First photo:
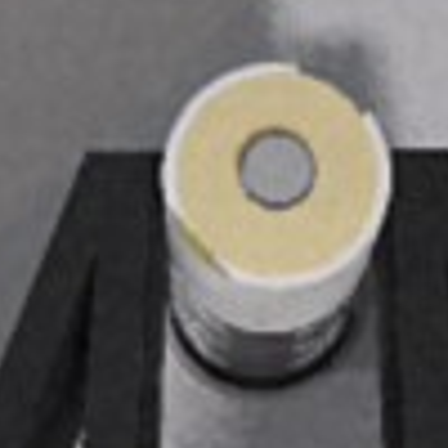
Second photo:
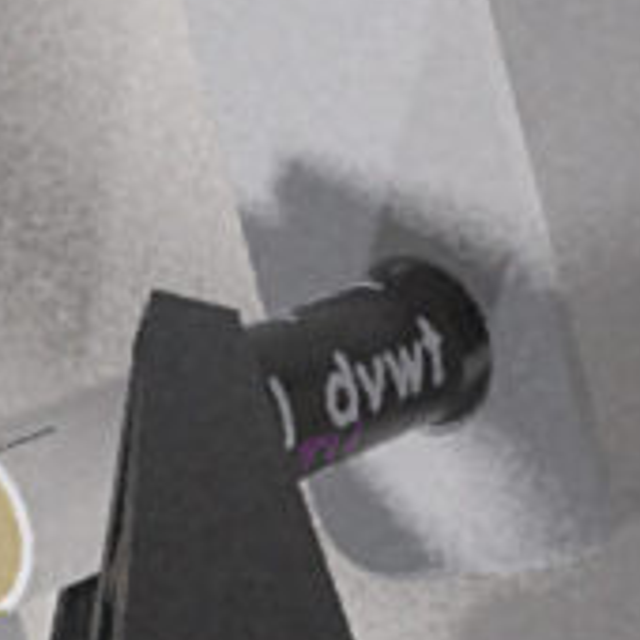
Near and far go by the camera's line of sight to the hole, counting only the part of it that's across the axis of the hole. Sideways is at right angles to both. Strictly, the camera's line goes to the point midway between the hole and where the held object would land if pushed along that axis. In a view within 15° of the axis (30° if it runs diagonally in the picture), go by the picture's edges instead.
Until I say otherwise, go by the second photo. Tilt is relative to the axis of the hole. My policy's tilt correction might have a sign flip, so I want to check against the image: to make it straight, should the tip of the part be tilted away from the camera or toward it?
The tip should be tilted toward the camera.

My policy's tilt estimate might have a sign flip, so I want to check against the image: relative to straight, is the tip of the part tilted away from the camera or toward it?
The tip is tilted away from the camera.

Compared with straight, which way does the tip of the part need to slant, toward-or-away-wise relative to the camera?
Toward the camera
